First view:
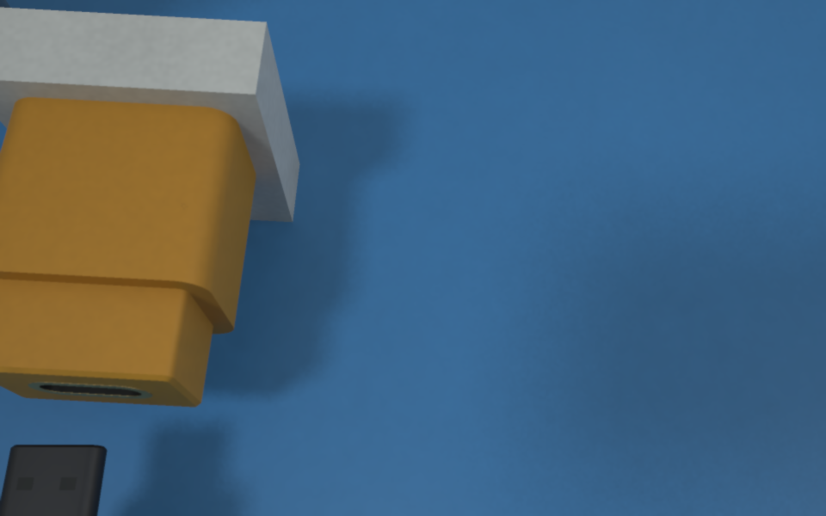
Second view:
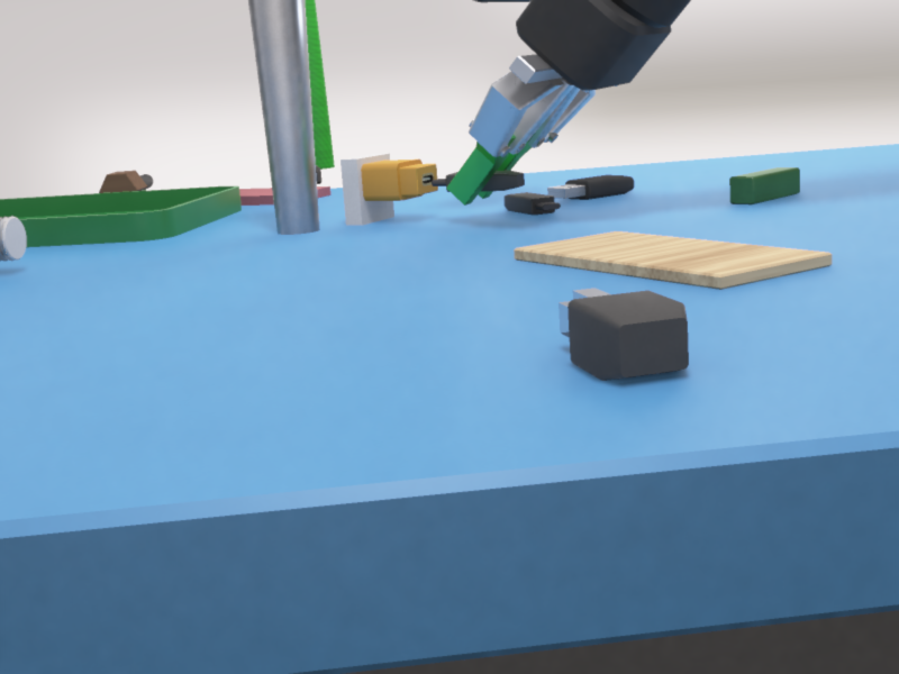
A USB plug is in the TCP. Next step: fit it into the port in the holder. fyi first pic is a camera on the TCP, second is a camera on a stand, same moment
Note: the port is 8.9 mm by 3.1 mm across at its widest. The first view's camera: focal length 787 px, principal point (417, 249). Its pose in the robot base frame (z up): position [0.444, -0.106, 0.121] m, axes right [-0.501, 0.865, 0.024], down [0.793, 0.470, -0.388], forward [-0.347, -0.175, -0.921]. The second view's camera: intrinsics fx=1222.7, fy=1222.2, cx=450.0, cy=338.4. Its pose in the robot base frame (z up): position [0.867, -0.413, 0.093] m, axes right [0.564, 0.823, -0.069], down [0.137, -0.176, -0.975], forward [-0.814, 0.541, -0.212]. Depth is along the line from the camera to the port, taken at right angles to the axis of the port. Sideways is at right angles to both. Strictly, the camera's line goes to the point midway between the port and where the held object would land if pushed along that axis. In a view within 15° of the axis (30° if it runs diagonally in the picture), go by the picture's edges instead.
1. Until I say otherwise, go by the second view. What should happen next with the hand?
Swing the USB plug's rear end 3° to the near side, pivoting on its leading end. Shift the USB plug 1.4 mm toward the top of the picture and 2.1 mm to the far side. Then guide it straight in.
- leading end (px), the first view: (59, 446)
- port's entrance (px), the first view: (91, 390)
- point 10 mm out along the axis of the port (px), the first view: (66, 507)
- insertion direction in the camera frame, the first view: [0.05, -0.92, 0.39]
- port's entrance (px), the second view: (427, 179)
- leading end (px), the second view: (435, 182)
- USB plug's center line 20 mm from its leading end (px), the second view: (480, 181)
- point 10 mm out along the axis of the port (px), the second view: (449, 178)
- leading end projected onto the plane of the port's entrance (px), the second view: (425, 182)
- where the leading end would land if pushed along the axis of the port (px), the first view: (71, 391)
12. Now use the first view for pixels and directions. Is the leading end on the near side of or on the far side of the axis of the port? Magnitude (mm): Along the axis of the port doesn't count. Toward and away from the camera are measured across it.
2.0 mm to the far side
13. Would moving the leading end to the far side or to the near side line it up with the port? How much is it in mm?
2.0 mm to the near side
